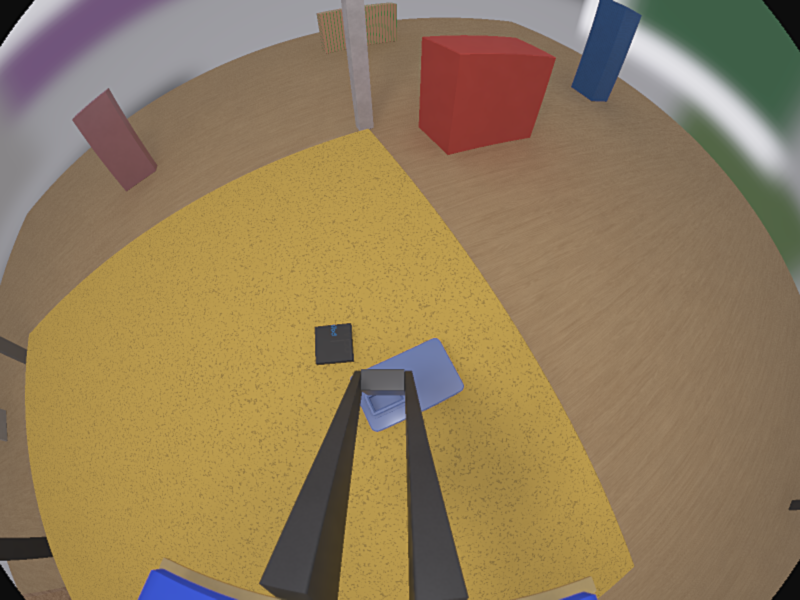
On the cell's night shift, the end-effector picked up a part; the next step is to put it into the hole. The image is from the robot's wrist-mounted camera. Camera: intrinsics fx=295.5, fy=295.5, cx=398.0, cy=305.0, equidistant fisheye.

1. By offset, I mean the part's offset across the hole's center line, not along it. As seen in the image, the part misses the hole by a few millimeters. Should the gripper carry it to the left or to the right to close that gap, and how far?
To the left, 3.6 mm
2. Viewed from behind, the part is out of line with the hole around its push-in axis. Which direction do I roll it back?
Counterclockwise
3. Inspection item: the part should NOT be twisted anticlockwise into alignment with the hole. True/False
False
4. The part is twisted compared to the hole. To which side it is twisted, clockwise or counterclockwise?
Clockwise
